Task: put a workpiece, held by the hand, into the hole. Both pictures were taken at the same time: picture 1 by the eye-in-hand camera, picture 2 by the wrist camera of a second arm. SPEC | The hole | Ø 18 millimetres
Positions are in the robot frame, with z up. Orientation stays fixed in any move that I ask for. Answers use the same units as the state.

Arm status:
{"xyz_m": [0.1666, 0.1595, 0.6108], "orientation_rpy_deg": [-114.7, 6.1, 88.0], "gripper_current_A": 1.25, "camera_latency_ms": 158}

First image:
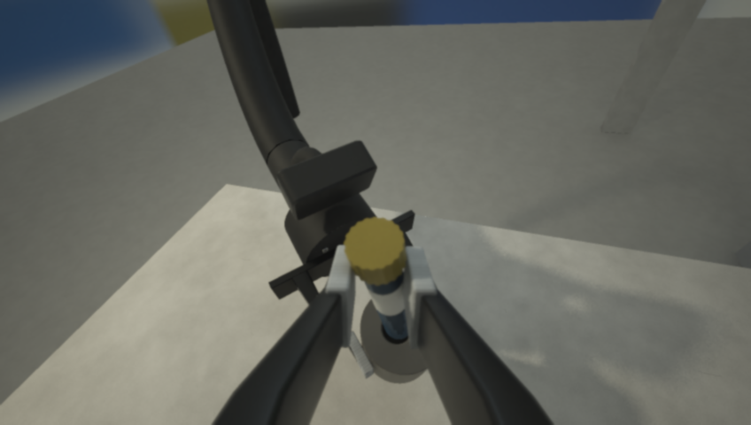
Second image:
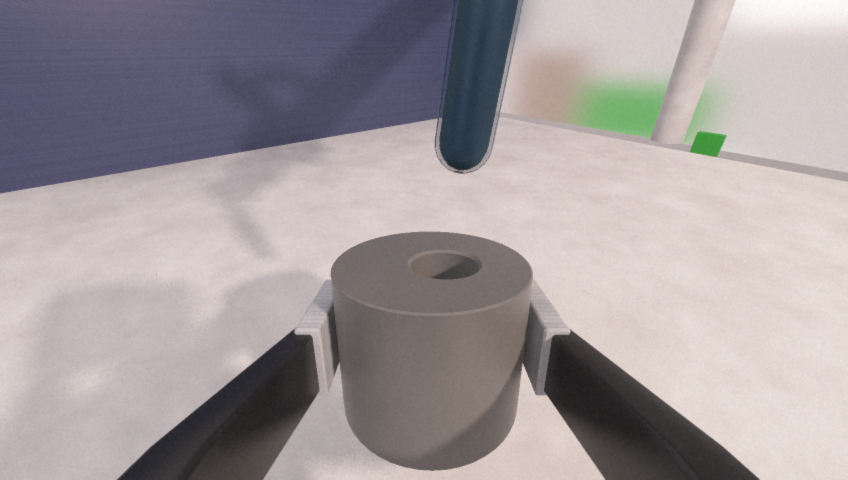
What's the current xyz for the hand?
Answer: [0.1666, 0.1595, 0.6108]
